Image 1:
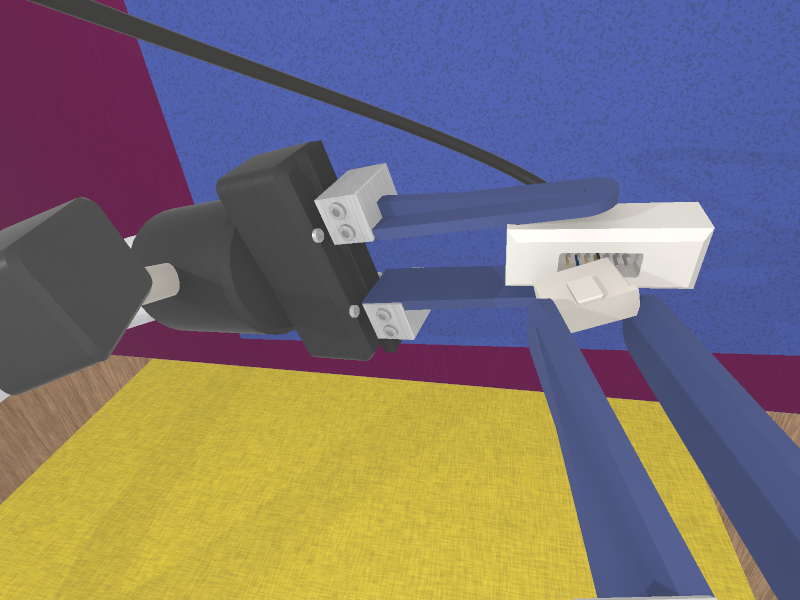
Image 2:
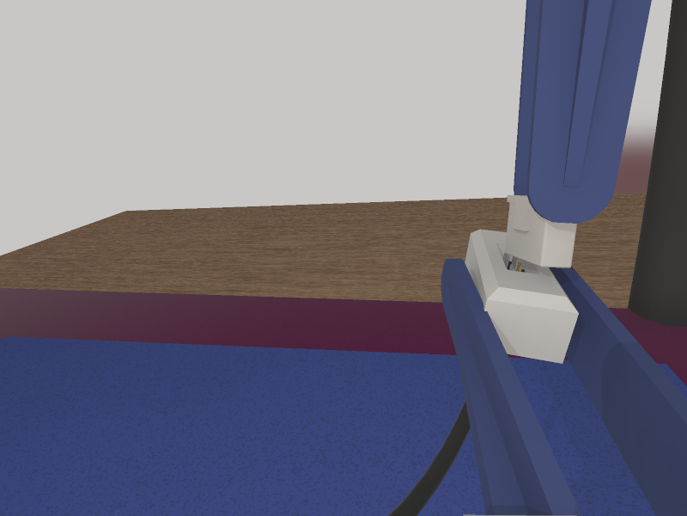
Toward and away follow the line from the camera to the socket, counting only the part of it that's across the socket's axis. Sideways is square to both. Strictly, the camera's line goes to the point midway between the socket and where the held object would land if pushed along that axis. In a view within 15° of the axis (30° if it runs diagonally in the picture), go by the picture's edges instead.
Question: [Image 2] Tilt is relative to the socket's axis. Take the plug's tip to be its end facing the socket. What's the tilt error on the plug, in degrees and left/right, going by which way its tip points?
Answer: 7° right
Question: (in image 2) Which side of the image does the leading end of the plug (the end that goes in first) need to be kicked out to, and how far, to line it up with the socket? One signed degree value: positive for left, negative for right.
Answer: 7°
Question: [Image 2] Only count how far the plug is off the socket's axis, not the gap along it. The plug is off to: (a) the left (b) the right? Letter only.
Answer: b
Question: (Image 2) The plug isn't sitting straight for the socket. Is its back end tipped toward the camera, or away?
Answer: Away
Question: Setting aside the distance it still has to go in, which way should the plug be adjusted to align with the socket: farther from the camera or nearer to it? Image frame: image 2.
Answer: Farther
